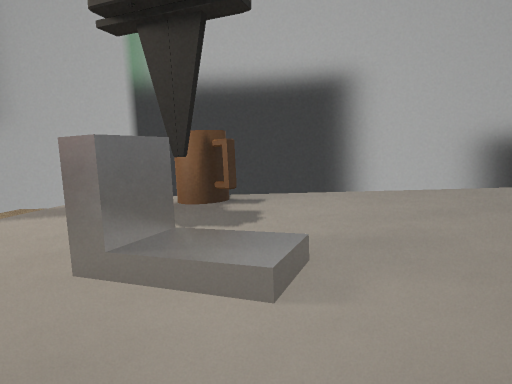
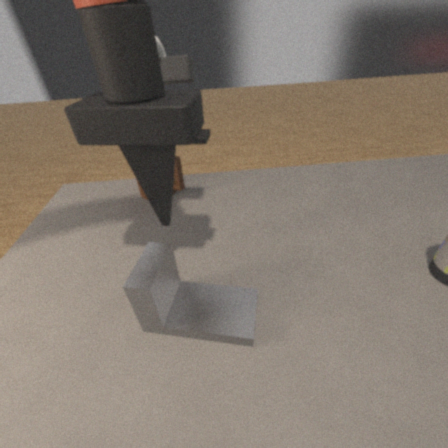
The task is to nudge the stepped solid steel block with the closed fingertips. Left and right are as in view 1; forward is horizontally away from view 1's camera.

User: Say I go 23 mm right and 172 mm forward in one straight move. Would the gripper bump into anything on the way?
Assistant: Yes.
